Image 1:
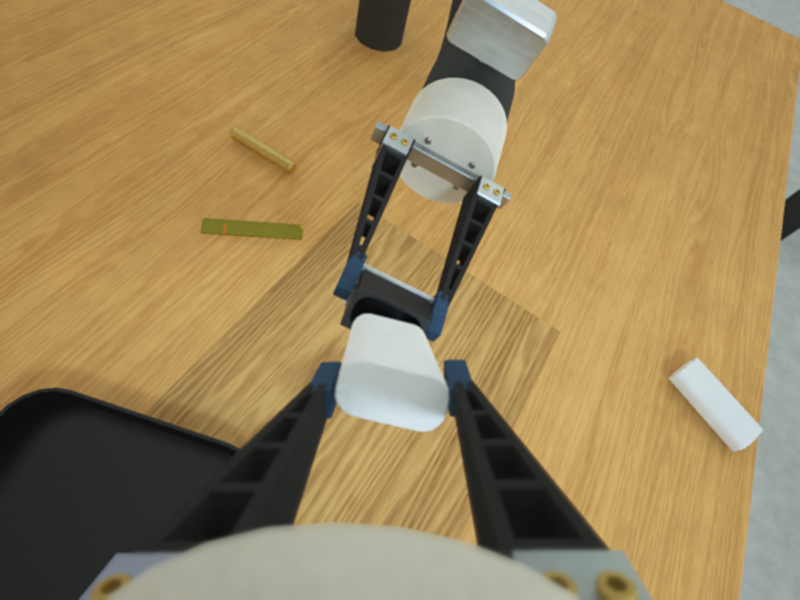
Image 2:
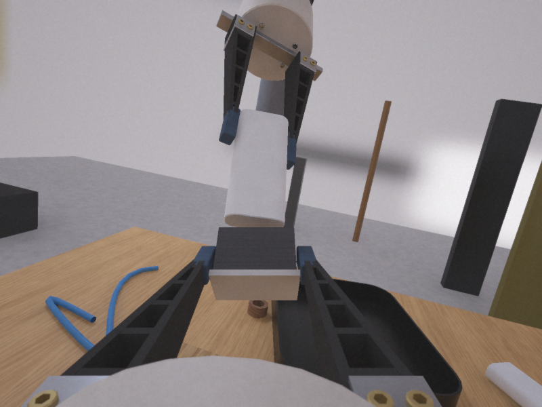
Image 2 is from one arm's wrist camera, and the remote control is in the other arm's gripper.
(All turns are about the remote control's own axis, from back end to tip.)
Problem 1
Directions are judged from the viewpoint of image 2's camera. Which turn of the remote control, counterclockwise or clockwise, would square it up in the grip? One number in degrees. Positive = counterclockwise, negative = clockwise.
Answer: -16
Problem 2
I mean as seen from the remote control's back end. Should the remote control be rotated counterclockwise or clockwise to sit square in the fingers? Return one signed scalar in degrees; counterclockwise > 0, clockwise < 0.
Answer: 16
